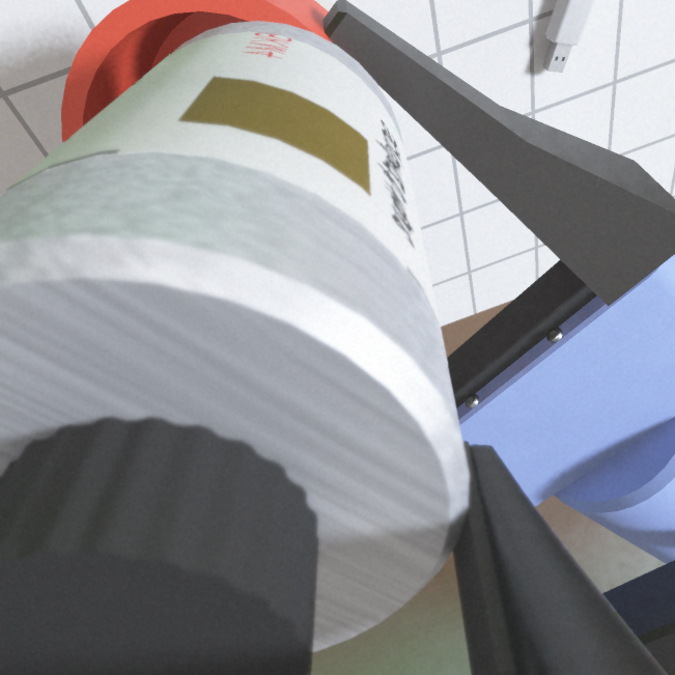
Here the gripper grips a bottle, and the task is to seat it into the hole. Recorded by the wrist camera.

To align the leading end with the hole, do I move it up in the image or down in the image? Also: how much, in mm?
down, 2.7 mm

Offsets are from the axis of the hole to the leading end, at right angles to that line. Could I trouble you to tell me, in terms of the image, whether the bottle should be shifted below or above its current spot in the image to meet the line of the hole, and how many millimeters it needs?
Below, 2.7 mm

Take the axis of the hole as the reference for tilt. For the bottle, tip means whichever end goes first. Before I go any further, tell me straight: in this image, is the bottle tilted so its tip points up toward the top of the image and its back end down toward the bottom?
Yes

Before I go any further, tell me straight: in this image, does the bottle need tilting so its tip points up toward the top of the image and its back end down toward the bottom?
No

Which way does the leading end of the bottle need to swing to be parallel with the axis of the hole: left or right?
right

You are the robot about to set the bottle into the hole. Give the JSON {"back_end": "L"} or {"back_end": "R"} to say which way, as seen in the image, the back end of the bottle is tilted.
{"back_end": "R"}

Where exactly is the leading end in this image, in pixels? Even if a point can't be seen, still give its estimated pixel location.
(273, 171)

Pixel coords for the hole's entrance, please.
(221, 169)

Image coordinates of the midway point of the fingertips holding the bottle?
(193, 449)

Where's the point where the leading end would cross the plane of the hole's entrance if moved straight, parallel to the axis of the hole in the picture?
(281, 158)
